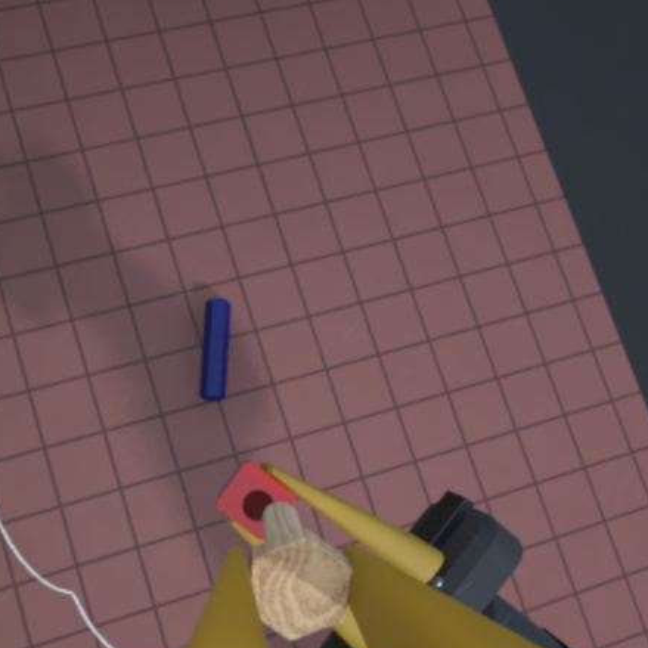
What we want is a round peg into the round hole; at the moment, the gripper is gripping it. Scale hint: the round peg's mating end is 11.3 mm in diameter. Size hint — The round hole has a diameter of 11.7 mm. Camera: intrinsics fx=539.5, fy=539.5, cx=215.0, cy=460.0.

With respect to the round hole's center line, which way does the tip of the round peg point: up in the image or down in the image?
Up
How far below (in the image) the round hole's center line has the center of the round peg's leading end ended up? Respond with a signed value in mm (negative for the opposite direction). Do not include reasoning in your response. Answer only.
+1.0
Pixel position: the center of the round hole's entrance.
(257, 505)
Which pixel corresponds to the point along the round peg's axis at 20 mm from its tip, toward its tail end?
(286, 543)
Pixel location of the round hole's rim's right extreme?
(273, 505)
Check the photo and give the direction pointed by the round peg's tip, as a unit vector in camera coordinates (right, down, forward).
[0.02, -0.26, 0.97]
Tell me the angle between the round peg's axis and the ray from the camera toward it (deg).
22
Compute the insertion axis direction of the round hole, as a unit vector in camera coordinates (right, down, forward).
[0.03, -0.03, 1.00]
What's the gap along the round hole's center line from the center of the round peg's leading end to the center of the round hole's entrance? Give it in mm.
Hard to tell from nearly end-on: roughly 13 to 34 mm. A look from the side would settle it.
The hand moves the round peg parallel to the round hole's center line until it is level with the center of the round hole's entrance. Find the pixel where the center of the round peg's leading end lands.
(273, 508)
